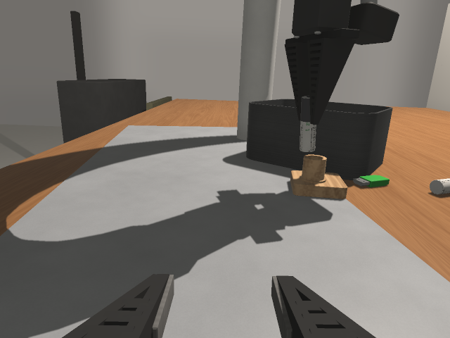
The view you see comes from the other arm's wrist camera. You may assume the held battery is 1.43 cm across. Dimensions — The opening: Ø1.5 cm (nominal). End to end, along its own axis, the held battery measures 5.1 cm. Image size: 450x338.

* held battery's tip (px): [307, 150]
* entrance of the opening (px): [315, 157]
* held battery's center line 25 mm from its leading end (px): [308, 124]
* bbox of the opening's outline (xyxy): [307, 155, 323, 159]
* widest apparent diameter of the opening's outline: 16 px
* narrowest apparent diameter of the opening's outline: 4 px
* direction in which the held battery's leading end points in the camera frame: [0.06, 0.93, 0.37]
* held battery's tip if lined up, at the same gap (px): [315, 151]
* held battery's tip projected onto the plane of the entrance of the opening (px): [306, 156]

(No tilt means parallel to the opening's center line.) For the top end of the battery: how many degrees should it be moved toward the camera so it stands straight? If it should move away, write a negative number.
-6°

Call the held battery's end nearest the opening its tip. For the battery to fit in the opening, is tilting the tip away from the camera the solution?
No

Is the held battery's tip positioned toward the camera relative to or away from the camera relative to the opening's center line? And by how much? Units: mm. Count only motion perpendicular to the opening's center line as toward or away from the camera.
Can't tell exactly from this view: somewhere between 3 mm toward and 14 mm away. A closer look or another angle would help.

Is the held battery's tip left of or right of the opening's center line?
left

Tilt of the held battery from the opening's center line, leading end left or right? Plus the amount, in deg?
4° right

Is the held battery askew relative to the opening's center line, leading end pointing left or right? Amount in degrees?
4° right
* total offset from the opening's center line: 8 mm
